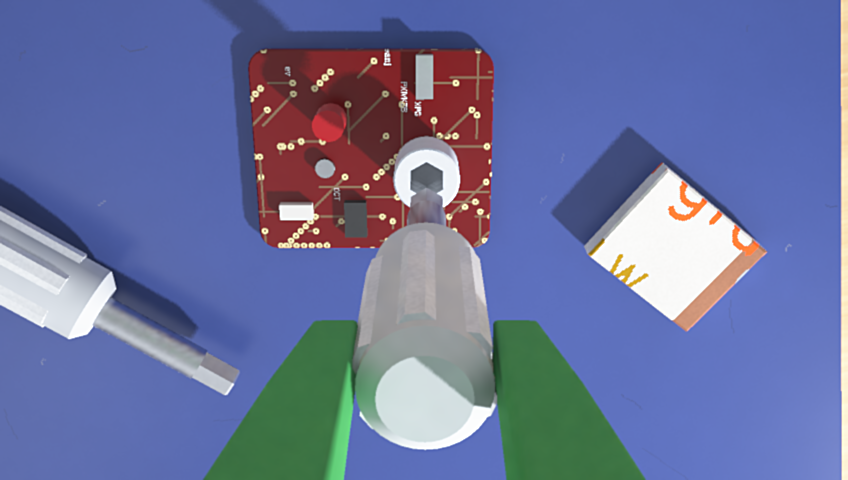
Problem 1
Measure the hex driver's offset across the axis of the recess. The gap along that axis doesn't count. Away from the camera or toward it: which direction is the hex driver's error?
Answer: Away from the camera.

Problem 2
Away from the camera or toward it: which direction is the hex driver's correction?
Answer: Toward the camera.

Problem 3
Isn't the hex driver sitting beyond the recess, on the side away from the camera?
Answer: Yes
